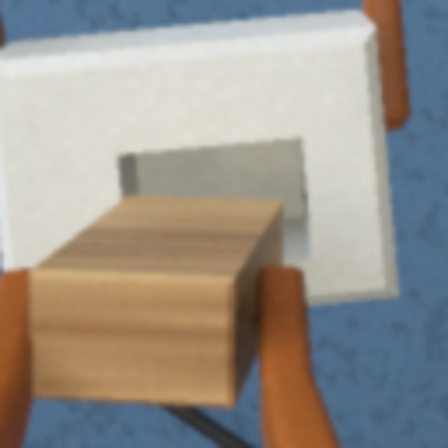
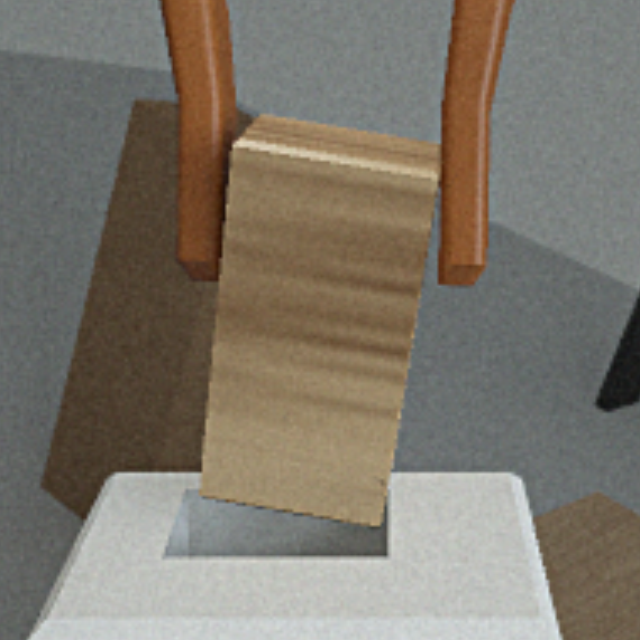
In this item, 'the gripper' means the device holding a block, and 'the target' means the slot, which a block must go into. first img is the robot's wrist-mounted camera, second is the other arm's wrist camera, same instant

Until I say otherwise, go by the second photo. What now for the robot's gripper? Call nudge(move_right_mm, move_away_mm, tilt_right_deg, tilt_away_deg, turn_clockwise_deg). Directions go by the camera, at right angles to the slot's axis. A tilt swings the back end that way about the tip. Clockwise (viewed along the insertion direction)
nudge(-1.9, -4.1, -8, 5, -5)
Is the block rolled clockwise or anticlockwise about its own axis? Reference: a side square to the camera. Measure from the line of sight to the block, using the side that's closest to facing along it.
Clockwise
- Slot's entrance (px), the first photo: x=215, y=207
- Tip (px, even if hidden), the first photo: x=205, y=245
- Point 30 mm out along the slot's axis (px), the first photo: x=208, y=280
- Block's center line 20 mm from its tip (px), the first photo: x=172, y=286
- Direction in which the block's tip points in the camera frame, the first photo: [0.12, -0.01, 0.99]
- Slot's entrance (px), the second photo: x=281, y=522
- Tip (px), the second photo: x=298, y=487
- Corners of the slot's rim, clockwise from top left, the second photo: x=185, y=489, x=388, y=489, x=389, y=558, x=161, y=558
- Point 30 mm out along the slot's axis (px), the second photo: x=272, y=258
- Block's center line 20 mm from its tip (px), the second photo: x=319, y=325
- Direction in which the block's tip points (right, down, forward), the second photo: [-0.14, 0.90, 0.41]
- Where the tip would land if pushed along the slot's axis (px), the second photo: x=298, y=504
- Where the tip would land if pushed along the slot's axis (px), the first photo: x=206, y=241
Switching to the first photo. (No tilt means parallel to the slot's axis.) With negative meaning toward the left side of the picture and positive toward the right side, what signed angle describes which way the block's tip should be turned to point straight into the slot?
-9°
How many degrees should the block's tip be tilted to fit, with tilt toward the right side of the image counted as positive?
-9°
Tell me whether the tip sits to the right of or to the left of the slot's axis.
Left
